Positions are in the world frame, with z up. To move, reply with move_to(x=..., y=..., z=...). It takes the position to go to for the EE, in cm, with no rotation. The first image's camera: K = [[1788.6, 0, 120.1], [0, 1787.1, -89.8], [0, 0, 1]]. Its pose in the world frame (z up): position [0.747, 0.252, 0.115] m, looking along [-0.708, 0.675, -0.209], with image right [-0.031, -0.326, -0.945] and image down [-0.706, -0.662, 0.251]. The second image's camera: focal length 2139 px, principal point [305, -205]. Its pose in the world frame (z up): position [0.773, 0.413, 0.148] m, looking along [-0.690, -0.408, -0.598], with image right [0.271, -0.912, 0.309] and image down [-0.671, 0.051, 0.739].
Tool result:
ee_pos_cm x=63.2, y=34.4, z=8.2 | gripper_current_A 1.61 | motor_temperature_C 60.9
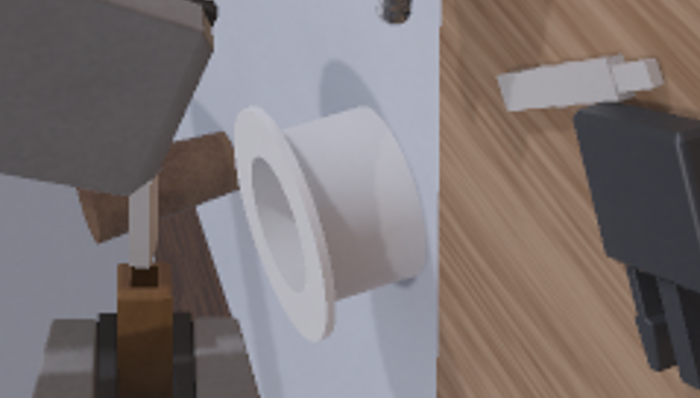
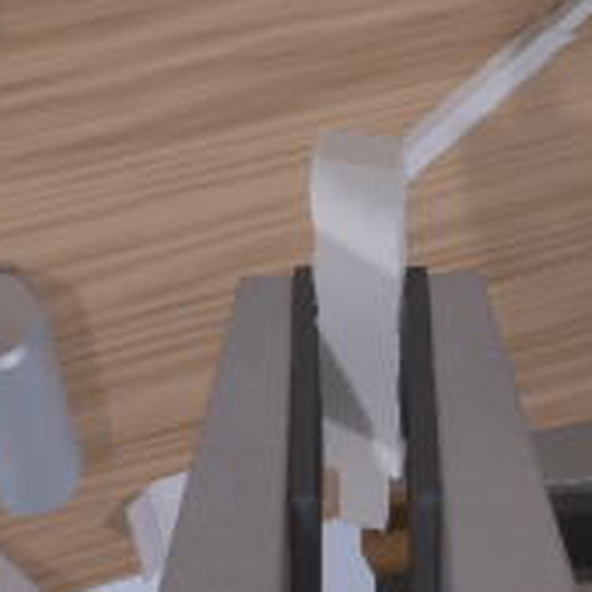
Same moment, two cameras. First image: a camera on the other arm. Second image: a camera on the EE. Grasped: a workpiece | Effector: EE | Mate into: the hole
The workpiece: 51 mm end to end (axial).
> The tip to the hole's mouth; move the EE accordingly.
move_to(x=63.3, y=34.1, z=8.3)

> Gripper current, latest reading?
1.61 A
